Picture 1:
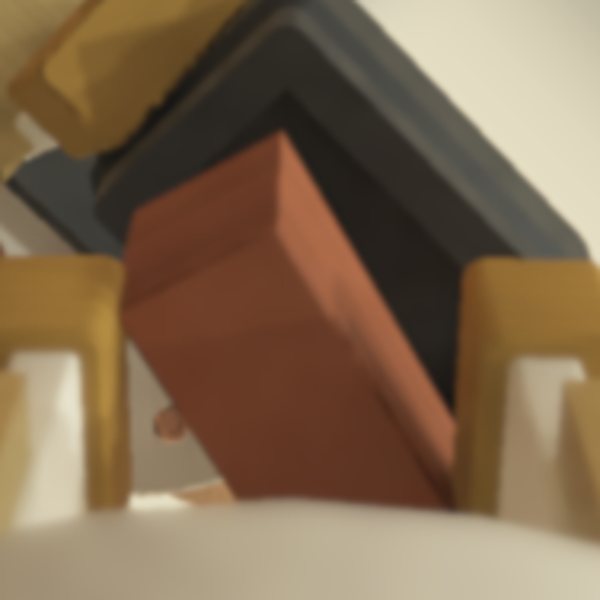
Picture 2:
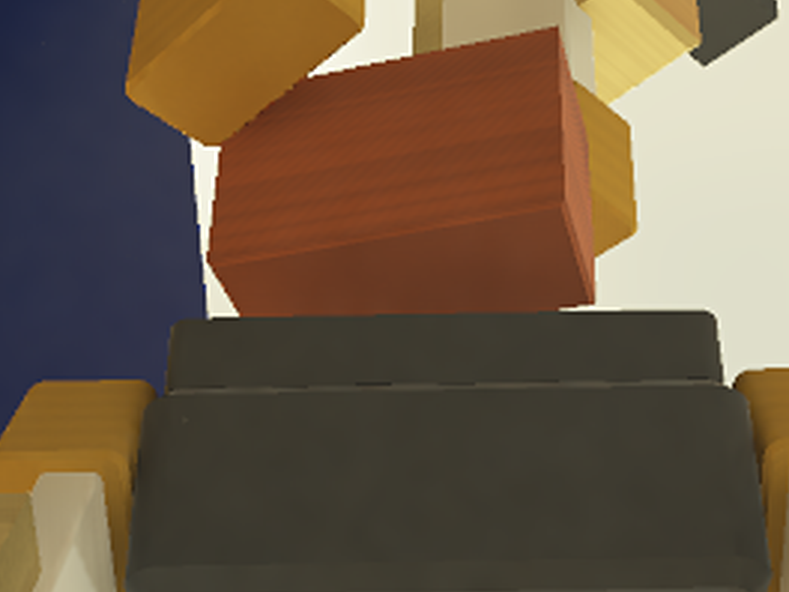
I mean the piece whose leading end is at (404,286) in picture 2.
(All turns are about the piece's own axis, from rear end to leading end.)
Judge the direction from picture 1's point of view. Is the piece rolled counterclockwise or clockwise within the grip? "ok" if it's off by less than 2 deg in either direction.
Counterclockwise
